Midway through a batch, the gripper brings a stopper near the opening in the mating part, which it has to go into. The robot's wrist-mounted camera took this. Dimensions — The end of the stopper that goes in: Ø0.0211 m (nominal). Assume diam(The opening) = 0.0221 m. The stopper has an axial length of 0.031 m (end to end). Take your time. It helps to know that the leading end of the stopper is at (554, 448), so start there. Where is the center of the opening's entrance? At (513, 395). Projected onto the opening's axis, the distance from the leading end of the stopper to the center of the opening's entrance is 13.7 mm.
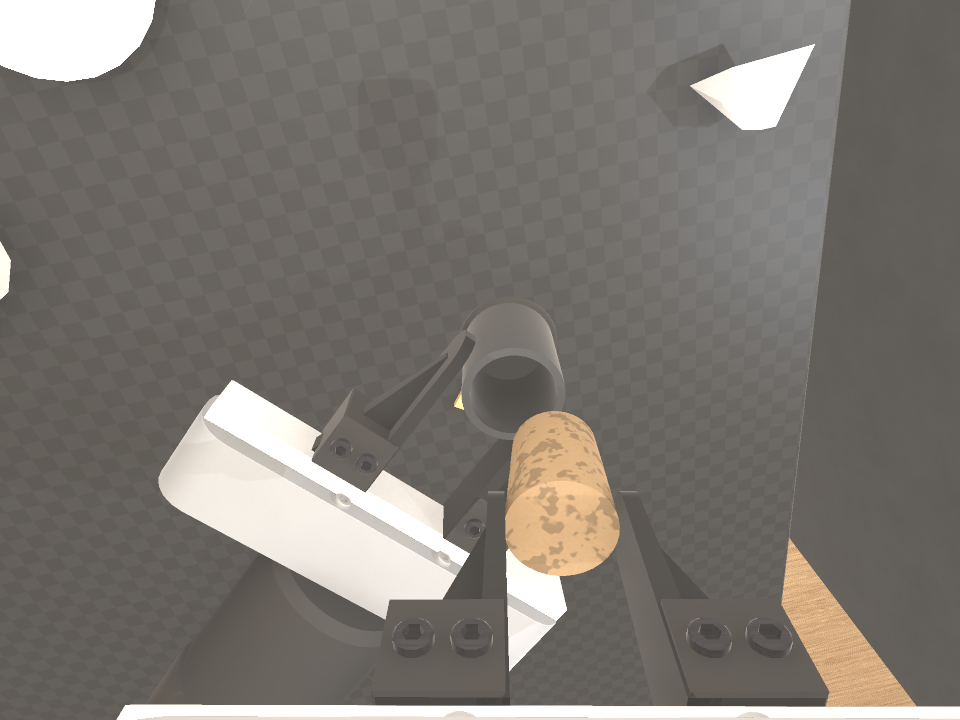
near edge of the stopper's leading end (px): (549, 411)
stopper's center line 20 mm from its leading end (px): (558, 496)
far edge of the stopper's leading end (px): (558, 483)
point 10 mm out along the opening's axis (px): (515, 415)
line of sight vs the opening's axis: 28.0°
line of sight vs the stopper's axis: 30.3°
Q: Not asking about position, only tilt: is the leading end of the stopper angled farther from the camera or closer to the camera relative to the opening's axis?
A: farther
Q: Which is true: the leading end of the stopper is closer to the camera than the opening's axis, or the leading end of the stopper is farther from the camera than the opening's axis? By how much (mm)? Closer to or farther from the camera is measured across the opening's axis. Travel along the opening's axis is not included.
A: 8.3 mm farther
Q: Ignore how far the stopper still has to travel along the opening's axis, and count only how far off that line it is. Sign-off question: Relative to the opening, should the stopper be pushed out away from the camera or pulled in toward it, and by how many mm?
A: In toward the camera, 8.3 mm
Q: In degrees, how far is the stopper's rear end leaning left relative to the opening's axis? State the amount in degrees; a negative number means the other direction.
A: 3.0
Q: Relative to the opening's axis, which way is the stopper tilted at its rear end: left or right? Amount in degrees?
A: 3.0° left
